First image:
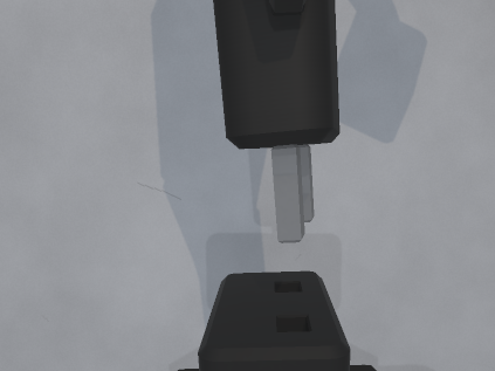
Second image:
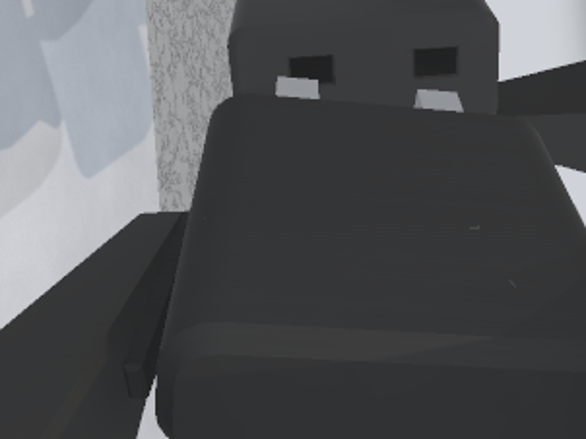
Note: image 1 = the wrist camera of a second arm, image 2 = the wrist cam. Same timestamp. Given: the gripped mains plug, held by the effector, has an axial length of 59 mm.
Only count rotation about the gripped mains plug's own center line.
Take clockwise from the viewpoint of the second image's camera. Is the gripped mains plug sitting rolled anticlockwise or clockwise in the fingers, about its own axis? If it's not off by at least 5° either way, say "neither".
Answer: clockwise

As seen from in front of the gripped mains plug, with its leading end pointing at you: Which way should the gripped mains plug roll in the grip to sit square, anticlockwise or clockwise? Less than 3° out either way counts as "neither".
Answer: clockwise

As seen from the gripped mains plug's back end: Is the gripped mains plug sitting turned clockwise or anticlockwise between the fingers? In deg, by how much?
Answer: 10° clockwise

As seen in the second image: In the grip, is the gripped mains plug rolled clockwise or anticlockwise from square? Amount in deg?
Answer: 10° clockwise
